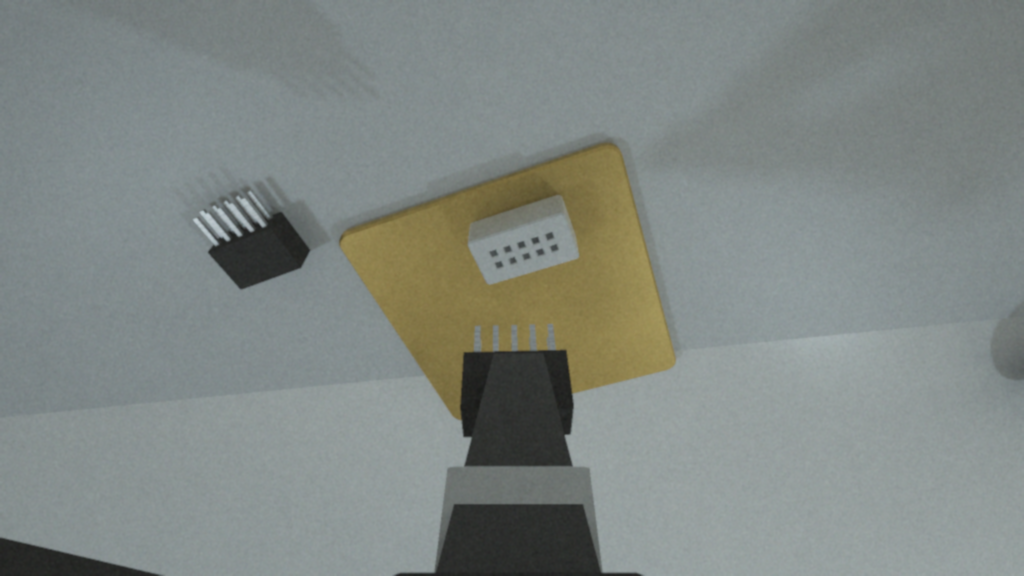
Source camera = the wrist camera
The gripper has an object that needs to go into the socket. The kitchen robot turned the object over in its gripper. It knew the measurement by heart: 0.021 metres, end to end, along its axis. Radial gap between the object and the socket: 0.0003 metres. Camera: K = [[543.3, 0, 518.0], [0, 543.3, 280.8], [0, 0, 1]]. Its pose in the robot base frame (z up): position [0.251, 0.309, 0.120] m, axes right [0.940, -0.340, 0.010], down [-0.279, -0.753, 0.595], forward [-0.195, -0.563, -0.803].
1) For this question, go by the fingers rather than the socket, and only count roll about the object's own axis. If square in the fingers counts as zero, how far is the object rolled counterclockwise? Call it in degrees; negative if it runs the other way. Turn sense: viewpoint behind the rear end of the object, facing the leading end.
0
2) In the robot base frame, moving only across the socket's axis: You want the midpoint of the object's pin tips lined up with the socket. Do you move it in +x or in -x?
+x
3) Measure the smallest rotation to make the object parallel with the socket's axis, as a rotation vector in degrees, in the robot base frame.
[-4, 0, 0]
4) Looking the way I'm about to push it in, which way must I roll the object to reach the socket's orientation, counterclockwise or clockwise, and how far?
Counterclockwise, 20°.
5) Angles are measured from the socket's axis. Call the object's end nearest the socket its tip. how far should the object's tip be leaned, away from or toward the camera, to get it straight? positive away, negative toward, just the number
+4°
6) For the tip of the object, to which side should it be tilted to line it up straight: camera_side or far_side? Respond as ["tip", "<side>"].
["tip", "far_side"]
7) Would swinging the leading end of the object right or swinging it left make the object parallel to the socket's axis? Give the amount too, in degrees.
1° right
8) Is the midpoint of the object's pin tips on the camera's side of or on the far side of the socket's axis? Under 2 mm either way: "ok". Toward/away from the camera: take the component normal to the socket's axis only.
ok
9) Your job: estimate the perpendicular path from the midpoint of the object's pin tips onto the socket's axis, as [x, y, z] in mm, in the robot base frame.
[2.5, -0.4, 0.0]
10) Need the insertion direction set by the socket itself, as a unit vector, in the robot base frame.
[0.00, 0.00, -1.00]
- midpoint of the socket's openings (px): (523,251)
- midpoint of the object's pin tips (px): (514,333)
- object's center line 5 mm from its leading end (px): (514,352)
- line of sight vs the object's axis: 46°
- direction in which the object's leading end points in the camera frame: [-0.03, -0.64, 0.76]
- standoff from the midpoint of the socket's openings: 28.5 mm
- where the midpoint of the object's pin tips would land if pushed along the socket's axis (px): (513,252)
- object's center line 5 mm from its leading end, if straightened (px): (514,351)
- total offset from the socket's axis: 2.5 mm
